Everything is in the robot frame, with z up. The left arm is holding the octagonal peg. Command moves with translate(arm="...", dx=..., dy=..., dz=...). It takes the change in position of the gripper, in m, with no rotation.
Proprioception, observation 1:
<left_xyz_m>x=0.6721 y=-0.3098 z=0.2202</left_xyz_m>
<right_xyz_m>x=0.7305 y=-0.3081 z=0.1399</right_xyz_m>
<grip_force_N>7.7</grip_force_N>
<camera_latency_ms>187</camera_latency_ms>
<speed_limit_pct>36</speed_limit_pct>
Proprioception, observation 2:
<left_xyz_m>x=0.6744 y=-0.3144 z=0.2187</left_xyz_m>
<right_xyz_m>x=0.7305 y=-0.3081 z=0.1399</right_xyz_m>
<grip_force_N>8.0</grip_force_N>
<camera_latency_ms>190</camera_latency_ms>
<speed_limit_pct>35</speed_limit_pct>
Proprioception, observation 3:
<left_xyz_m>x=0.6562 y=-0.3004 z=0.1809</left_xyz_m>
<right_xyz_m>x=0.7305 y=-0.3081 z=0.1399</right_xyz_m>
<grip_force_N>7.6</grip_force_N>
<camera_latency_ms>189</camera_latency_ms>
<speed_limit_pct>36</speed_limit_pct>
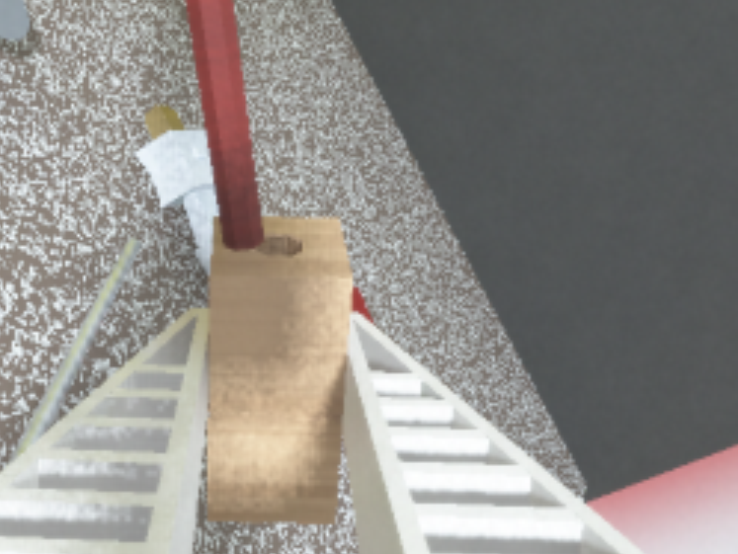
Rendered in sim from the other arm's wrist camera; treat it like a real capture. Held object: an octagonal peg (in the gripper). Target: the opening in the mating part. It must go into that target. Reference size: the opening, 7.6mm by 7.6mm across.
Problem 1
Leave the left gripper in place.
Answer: translate(arm="left", dx=0.0000, dy=0.0000, dz=0.0000)
